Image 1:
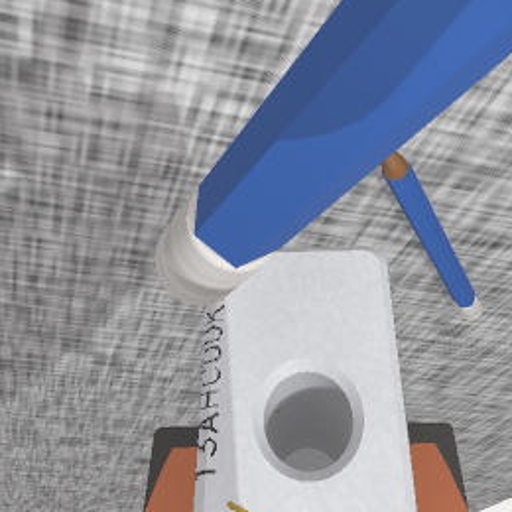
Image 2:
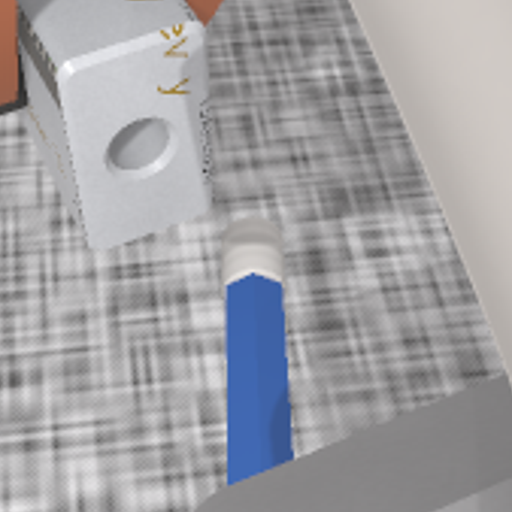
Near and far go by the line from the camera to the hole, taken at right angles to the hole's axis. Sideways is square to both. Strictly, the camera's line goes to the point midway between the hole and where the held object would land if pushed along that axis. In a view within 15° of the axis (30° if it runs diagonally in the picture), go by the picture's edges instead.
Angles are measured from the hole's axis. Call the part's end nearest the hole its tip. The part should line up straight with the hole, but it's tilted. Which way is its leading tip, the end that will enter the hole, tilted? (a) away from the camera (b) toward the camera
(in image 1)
a
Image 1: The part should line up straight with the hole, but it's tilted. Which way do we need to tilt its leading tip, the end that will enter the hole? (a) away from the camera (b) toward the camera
b
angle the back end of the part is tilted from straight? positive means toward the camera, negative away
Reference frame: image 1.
+11°
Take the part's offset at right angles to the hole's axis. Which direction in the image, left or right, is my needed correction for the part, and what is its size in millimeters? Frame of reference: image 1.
Right, 9.9 mm
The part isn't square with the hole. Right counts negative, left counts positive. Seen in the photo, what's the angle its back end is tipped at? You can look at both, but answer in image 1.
-23°
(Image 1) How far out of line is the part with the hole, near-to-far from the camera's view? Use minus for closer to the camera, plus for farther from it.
+14.2 mm
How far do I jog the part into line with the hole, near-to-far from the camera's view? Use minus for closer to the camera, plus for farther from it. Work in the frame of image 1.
-14.2 mm
